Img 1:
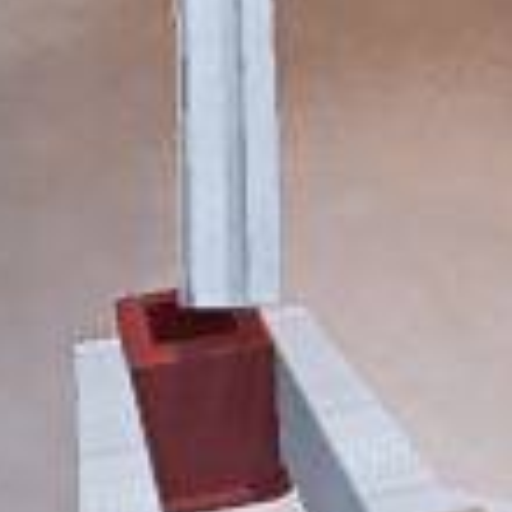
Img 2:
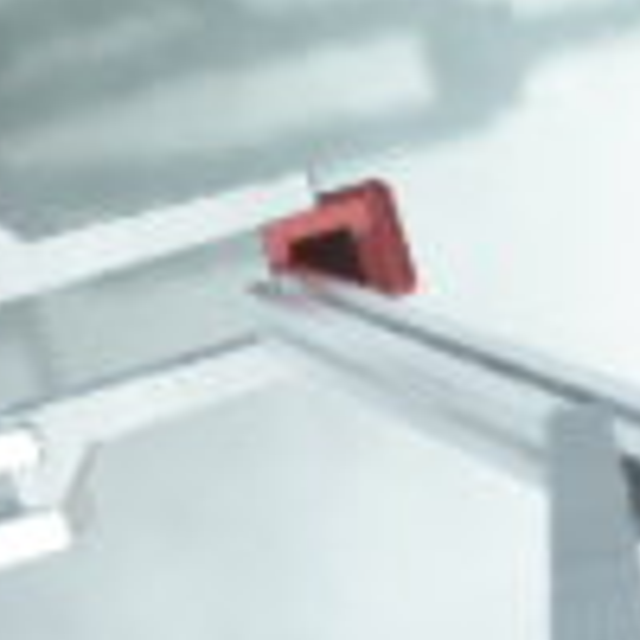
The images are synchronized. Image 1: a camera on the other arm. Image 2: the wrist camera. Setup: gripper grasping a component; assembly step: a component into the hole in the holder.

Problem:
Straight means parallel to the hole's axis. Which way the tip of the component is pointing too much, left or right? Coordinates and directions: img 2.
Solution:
It points too much to the left.

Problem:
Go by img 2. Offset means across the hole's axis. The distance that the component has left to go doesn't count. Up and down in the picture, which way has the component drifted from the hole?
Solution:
Down

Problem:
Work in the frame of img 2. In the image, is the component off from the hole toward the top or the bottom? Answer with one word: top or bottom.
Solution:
bottom

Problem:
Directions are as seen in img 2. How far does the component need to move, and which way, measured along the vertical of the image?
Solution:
5.9 mm toward the top

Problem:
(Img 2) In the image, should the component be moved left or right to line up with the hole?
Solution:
Right

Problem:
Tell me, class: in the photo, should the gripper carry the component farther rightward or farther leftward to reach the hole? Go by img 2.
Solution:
It should carry it farther rightward.
